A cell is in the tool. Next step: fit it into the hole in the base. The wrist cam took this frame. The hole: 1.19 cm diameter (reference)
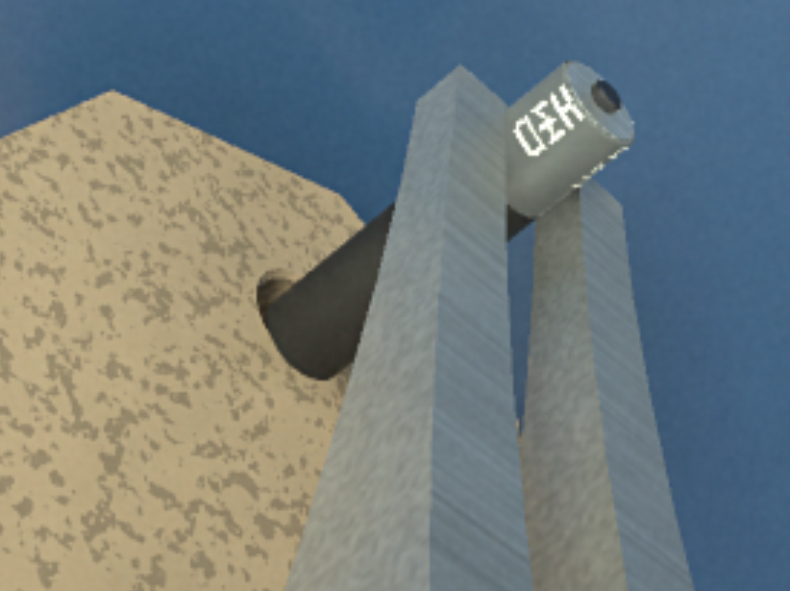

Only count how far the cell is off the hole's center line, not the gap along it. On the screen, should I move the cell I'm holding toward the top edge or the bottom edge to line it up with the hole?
top
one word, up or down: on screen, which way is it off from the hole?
down
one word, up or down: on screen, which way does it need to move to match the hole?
up
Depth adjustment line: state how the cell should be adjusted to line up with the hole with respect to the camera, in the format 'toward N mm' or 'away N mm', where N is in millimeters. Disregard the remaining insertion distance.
away 2.8 mm
